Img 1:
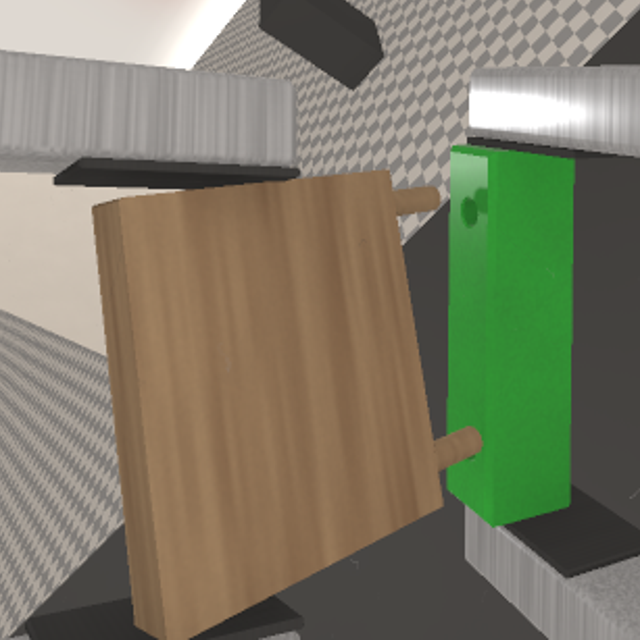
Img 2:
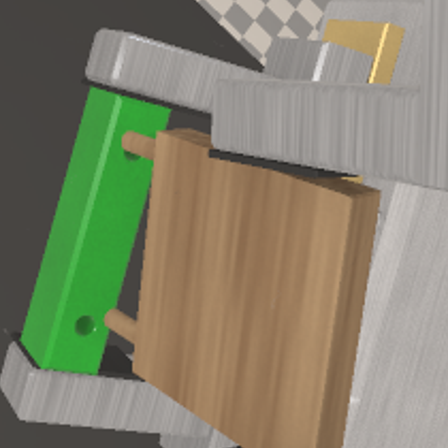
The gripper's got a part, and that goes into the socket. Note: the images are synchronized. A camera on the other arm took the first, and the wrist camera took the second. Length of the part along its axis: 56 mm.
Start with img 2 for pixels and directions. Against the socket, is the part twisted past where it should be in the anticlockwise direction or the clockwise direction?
anticlockwise
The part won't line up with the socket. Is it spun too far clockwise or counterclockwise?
It's spun 13° too far counterclockwise.
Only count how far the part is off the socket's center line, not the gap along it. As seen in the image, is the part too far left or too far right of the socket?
Too far right
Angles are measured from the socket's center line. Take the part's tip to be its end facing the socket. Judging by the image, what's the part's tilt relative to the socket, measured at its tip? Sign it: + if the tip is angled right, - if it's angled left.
-16°
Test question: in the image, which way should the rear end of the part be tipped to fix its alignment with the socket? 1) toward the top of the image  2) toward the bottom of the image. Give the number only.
1
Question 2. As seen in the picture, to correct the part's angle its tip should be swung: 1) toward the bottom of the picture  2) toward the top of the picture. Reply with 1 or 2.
1
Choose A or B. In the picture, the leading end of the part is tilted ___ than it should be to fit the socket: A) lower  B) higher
B
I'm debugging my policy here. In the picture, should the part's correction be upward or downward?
Downward
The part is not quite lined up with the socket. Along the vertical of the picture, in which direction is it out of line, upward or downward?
Upward
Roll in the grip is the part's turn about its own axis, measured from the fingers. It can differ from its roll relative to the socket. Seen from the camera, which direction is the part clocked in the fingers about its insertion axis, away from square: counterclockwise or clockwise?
counterclockwise
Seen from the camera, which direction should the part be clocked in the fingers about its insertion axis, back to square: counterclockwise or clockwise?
clockwise
